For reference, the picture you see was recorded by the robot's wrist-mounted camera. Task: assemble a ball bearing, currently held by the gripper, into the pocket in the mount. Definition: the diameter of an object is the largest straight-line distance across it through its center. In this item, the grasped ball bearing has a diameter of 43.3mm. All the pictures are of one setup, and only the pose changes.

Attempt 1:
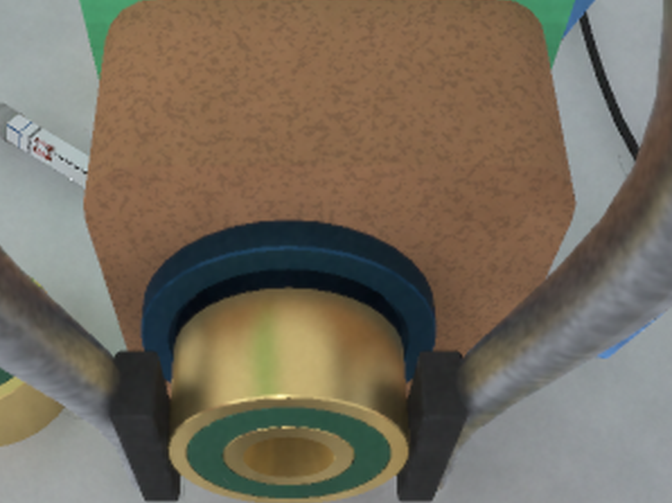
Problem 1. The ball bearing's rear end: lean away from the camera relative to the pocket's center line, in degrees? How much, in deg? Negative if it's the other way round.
0

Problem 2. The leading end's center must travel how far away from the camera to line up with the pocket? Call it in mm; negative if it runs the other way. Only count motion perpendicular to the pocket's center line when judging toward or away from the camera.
0

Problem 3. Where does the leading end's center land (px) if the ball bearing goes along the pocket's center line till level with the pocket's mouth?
(288, 347)

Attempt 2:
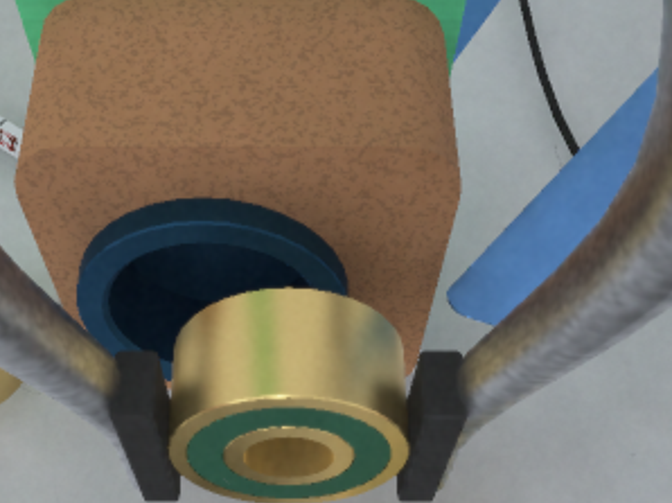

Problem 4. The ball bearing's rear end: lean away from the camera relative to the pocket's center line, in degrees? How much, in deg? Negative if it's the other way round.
0

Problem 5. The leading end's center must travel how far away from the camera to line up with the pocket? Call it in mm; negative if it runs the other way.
9

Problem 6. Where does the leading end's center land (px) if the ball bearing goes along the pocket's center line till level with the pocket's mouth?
(288, 292)

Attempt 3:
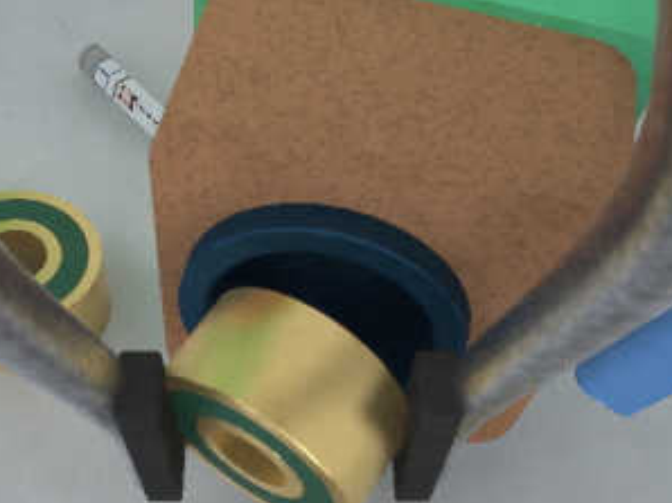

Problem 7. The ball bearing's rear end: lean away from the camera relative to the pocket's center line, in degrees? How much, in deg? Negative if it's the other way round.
6

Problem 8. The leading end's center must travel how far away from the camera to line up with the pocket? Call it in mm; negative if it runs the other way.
0

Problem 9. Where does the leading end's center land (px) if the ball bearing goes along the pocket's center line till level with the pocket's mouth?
(319, 336)

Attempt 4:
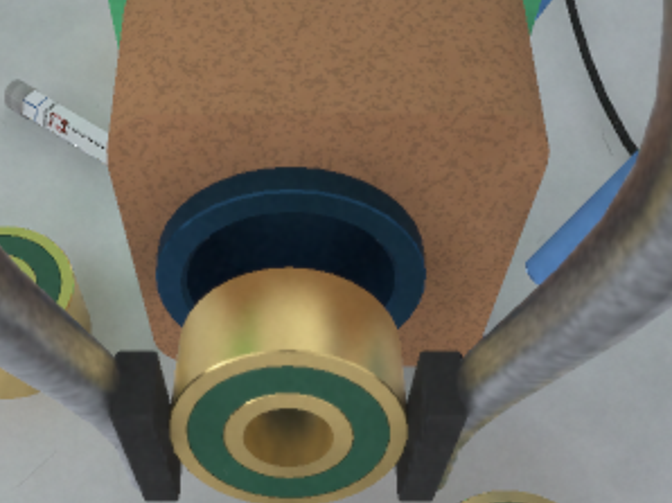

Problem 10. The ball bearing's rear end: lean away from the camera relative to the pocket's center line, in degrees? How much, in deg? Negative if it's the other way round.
-12

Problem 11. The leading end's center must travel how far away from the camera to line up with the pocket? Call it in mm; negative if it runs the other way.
3

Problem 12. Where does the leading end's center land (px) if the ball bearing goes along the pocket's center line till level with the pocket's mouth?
(289, 281)

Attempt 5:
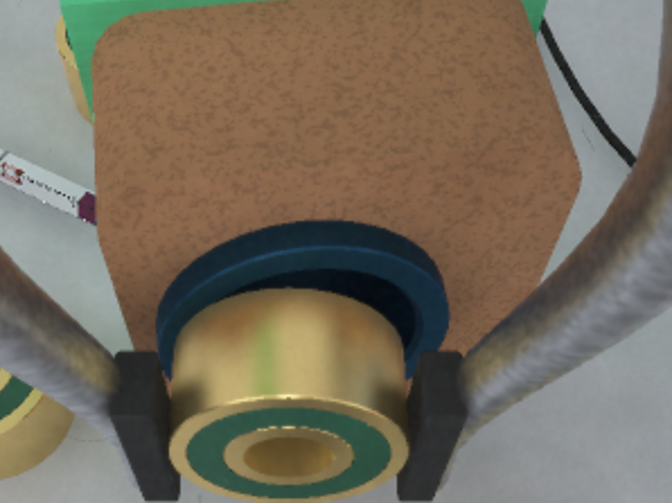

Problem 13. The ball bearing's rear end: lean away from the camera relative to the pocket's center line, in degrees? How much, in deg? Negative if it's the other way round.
-1

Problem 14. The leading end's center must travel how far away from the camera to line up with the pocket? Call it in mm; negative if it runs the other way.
1

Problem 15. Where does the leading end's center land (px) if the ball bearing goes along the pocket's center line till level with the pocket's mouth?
(286, 348)

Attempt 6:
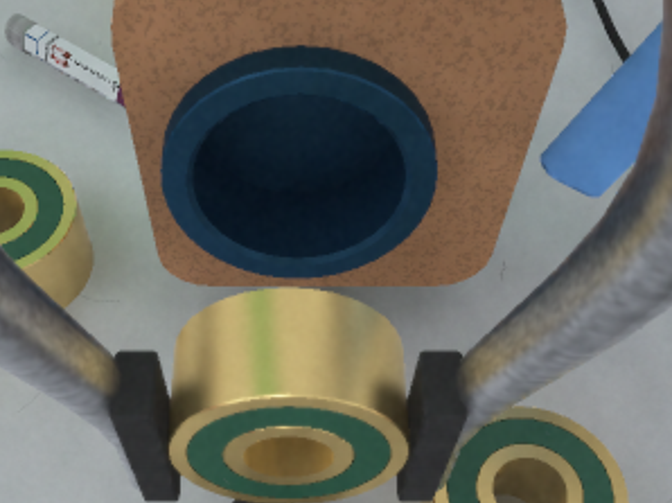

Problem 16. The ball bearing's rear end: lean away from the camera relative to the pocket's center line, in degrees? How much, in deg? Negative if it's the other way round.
0

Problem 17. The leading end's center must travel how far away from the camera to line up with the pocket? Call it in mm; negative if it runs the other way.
-5

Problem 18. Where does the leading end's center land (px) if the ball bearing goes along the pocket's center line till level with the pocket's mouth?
(288, 207)

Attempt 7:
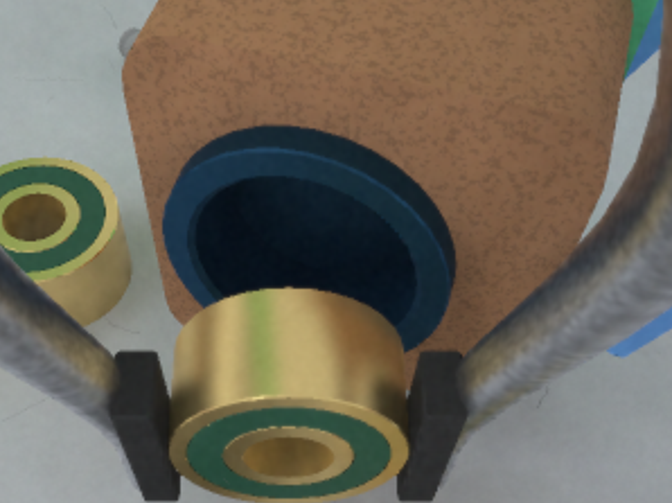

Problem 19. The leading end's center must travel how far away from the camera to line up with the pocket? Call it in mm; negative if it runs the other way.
-7

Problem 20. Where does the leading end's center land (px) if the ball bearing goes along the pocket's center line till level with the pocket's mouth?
(309, 302)

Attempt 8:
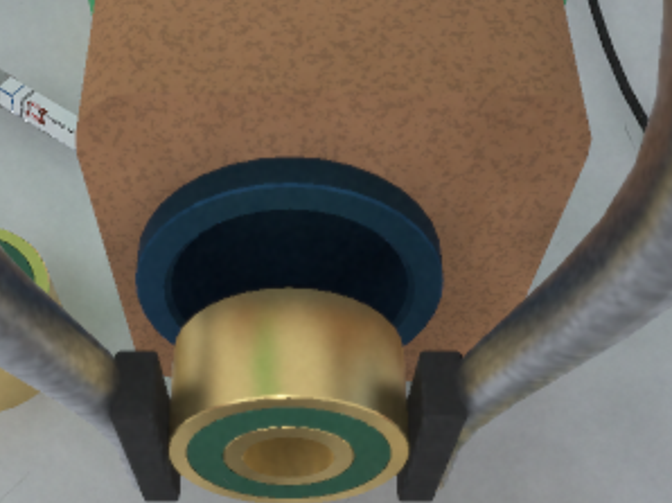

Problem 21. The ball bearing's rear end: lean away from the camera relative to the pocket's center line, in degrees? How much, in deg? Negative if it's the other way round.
0

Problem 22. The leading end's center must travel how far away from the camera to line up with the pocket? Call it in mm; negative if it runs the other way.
-9

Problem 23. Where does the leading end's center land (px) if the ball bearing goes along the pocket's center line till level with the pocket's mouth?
(288, 327)
